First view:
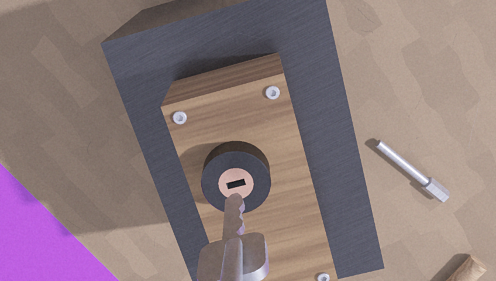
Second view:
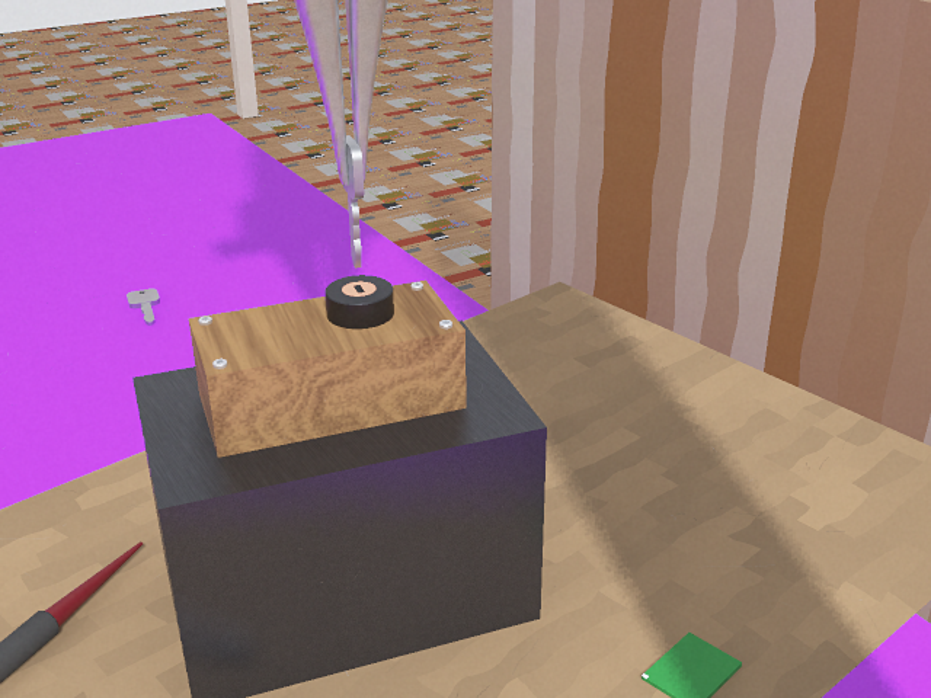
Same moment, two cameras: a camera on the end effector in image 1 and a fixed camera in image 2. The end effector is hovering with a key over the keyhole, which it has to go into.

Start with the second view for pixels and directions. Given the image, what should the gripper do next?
It's lined up and straight, so slide it straight in.
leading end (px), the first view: [235, 196]
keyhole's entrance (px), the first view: [236, 183]
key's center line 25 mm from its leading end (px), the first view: [234, 235]
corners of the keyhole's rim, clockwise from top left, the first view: [225, 183], [244, 178], [246, 184], [227, 189]
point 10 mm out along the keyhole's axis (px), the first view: [235, 197]
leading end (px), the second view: [357, 266]
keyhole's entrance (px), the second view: [359, 289]
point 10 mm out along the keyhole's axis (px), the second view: [357, 264]
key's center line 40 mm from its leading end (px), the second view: [350, 161]
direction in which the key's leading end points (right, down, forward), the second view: [0.01, 0.88, 0.48]
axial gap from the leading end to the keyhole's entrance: 9 mm
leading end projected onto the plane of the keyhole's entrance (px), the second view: [358, 289]
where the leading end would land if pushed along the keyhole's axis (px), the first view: [236, 184]
